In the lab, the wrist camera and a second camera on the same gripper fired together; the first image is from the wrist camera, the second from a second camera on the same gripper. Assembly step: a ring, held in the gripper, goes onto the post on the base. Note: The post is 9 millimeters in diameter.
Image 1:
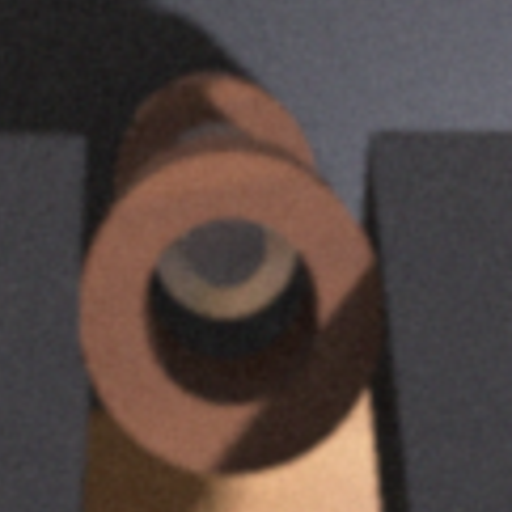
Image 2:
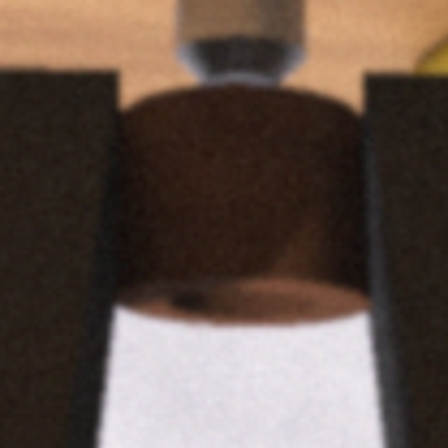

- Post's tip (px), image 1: [225, 245]
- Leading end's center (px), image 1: [226, 274]
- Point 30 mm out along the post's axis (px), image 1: [241, 343]
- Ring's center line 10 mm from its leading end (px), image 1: [230, 304]
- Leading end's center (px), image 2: [241, 118]
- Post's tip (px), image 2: [240, 85]
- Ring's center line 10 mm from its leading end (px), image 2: [241, 274]
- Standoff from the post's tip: 2.6 mm
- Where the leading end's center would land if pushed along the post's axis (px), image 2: [241, 79]
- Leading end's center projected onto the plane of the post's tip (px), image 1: [225, 268]
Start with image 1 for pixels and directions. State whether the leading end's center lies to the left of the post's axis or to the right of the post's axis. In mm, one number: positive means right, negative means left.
0.0
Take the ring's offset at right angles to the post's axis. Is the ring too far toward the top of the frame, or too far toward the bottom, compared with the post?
Too far toward the bottom
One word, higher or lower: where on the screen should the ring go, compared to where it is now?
higher
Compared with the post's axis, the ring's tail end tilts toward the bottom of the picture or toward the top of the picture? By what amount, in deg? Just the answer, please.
0.0 degrees
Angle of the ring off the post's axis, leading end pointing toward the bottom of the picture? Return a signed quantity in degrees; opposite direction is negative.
0.0
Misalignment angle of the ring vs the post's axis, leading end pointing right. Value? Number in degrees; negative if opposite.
0.0
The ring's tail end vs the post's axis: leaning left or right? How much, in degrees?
0.0 degrees
